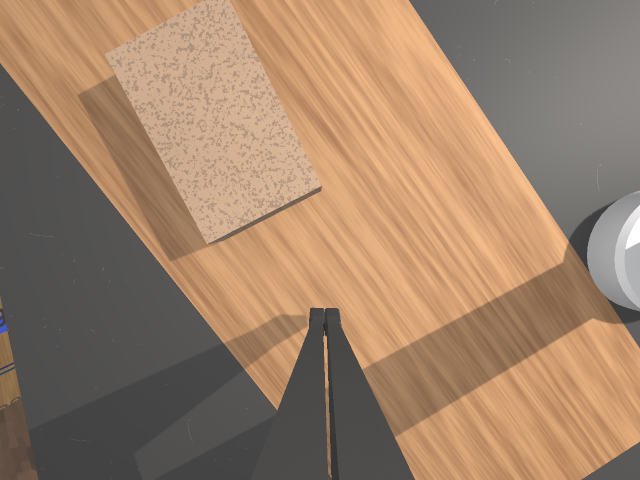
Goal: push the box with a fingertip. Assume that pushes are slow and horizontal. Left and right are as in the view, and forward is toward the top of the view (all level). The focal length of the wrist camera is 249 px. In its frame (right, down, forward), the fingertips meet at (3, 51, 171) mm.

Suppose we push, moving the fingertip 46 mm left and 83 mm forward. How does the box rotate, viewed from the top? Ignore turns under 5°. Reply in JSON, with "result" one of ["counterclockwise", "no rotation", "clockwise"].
{"result": "no rotation"}

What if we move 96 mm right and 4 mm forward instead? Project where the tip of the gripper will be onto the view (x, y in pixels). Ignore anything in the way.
(464, 309)

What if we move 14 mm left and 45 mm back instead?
(305, 377)

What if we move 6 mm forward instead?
(324, 306)
